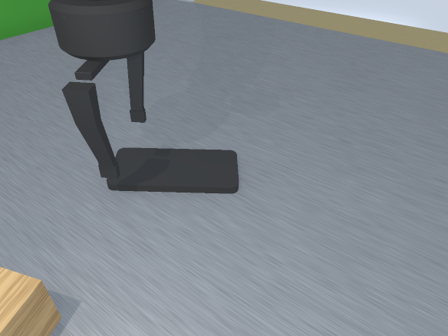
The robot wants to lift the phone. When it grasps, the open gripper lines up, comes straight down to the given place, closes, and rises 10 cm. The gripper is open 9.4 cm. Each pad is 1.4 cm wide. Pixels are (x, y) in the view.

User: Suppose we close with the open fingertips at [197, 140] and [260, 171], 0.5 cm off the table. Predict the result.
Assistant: It slips out as the fingers close.
